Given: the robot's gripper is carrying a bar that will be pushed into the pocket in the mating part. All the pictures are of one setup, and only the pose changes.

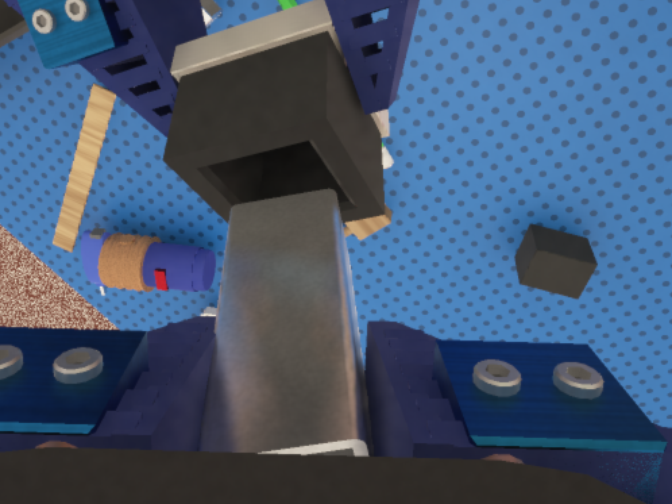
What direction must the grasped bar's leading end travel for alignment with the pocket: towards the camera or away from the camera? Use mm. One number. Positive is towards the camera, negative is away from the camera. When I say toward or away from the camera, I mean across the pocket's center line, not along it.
6
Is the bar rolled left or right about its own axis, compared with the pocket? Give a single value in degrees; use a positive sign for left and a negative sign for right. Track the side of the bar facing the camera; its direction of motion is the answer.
-13
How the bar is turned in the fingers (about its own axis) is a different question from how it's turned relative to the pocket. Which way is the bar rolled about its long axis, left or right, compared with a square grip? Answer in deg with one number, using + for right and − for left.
-12
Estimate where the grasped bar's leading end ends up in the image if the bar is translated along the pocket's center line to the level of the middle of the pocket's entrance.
(294, 207)

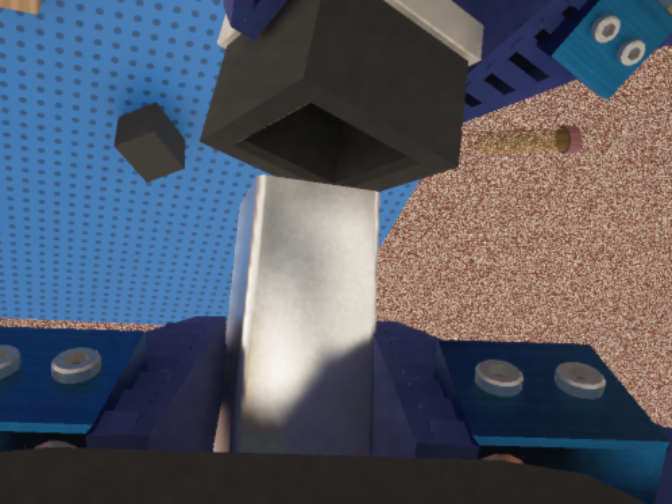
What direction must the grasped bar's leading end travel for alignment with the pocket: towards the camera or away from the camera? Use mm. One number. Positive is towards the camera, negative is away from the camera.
3
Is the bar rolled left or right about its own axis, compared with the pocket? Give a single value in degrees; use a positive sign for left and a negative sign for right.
21
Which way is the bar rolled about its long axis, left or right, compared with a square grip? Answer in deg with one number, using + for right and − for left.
15
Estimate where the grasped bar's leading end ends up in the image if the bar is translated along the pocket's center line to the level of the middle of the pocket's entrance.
(313, 160)
